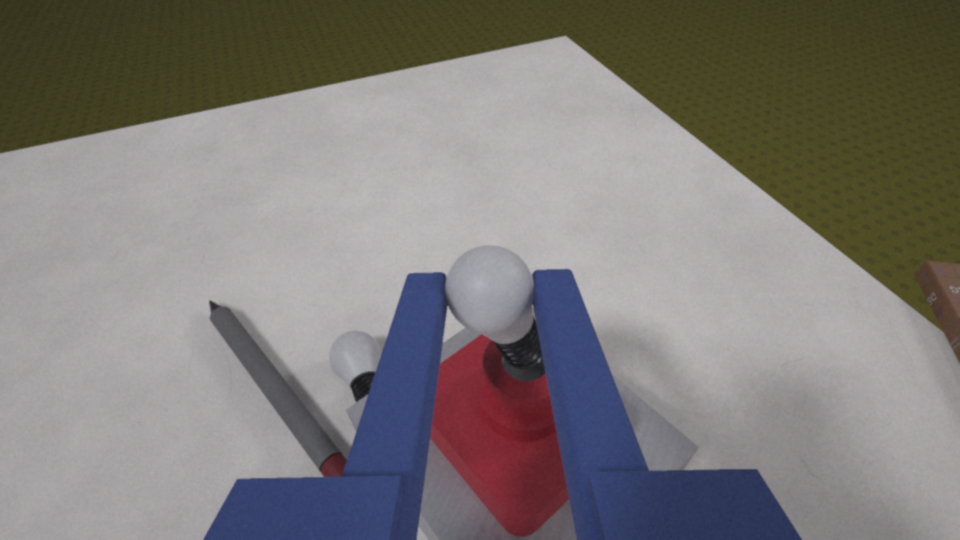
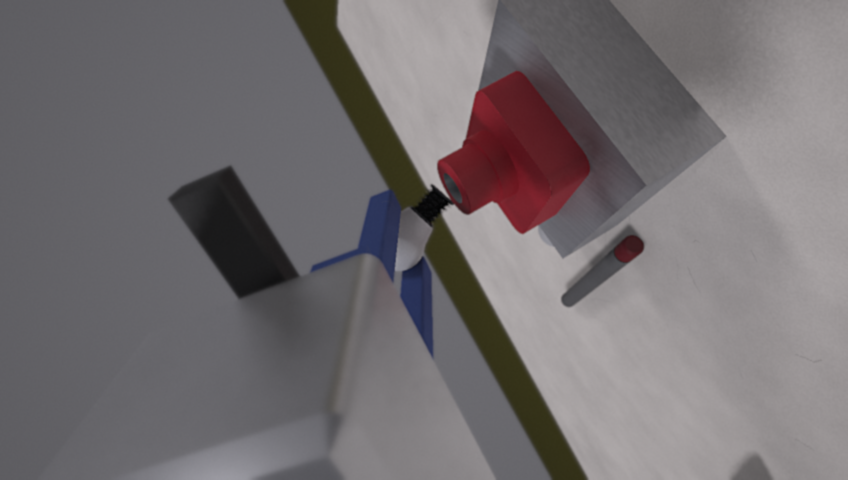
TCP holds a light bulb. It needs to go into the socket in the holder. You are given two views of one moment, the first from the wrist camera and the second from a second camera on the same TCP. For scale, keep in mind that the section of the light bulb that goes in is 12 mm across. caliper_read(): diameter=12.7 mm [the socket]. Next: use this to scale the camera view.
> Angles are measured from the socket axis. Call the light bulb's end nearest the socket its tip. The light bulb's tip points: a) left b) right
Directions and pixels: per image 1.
b
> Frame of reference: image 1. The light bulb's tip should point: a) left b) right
a
